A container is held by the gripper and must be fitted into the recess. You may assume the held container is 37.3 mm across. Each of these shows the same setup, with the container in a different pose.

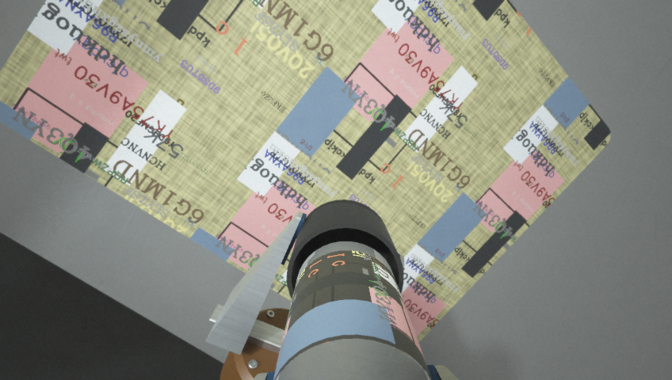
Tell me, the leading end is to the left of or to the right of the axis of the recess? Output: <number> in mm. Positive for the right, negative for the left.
0.0
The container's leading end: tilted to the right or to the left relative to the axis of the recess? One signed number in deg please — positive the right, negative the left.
0.0
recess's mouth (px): (345, 279)
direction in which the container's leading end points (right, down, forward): [0.02, -0.21, 0.98]
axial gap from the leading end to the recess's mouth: 4.8 mm

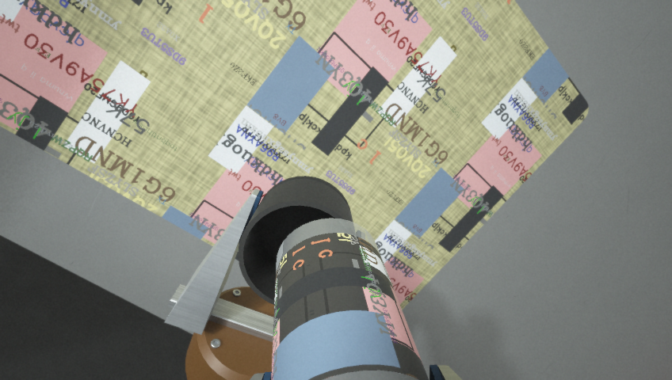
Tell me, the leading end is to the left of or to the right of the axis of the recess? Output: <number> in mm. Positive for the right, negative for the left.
10.6
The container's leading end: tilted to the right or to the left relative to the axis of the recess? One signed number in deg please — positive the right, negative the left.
-6.4
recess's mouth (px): (299, 258)
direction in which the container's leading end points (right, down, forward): [-0.11, -0.47, 0.88]
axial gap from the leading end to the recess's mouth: 4.7 mm

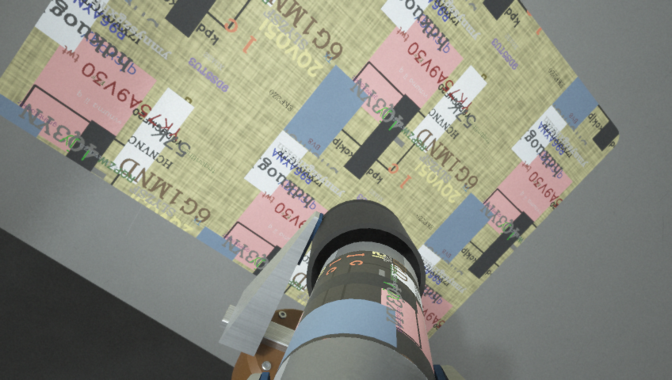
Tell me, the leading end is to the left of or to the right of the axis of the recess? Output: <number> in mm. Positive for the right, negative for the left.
0.5
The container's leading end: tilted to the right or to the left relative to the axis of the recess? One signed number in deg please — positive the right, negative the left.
8.6
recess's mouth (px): (365, 280)
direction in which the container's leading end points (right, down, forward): [0.17, -0.21, 0.96]
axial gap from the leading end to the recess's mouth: 3.0 mm

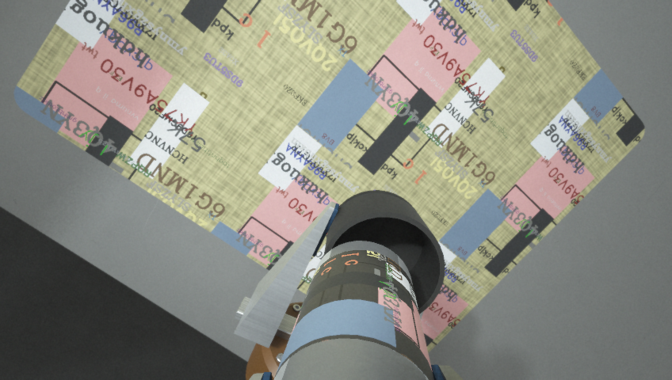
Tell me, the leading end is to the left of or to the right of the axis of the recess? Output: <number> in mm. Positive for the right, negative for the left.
-8.7
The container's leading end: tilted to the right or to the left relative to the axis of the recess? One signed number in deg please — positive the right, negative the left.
4.4
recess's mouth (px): (382, 270)
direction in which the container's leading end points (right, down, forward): [0.13, -0.22, 0.97]
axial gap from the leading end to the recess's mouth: 1.4 mm

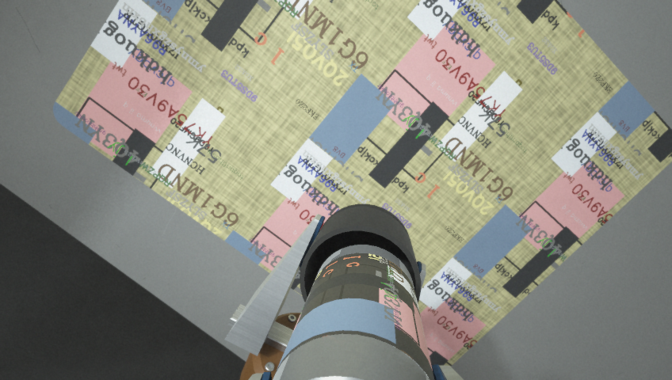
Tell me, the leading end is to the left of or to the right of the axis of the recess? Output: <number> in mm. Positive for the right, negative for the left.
2.2
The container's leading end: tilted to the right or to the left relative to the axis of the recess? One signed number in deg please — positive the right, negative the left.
0.0
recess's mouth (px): (358, 284)
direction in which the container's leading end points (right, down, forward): [0.14, -0.18, 0.97]
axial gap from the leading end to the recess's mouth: 0.6 mm

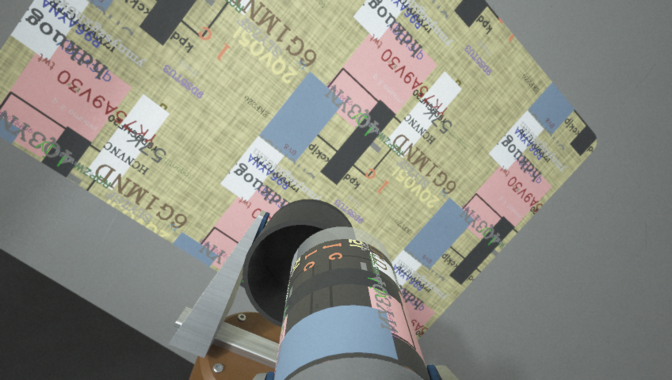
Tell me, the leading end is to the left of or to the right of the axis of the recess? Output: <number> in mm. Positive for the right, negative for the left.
14.6
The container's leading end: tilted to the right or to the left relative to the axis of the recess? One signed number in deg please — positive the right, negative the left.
-3.0
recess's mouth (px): (302, 277)
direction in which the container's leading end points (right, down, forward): [-0.02, -0.37, 0.93]
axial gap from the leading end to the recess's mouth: 3.4 mm

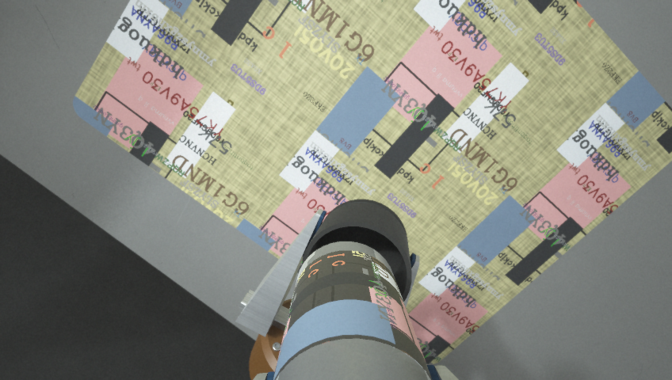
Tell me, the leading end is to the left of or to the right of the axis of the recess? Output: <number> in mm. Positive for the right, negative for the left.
-2.8
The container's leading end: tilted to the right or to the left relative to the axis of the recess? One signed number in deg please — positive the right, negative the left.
-8.9
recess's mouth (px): (355, 274)
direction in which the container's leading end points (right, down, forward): [0.02, -0.21, 0.98]
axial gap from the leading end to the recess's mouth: 13.4 mm

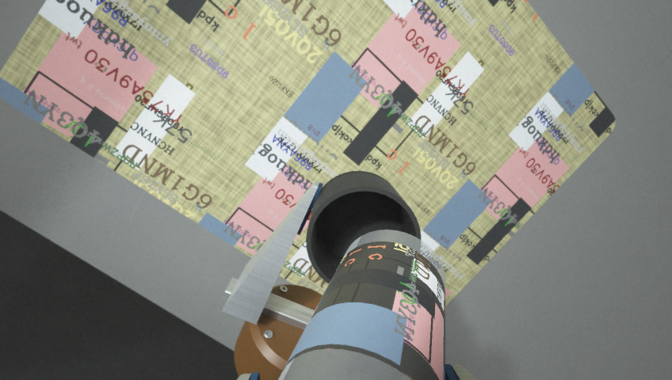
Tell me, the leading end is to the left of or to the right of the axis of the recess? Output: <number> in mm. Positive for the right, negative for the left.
7.5
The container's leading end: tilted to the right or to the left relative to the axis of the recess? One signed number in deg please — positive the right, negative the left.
18.7
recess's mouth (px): (363, 242)
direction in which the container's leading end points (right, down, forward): [0.31, -0.34, 0.89]
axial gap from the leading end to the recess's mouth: 13.2 mm
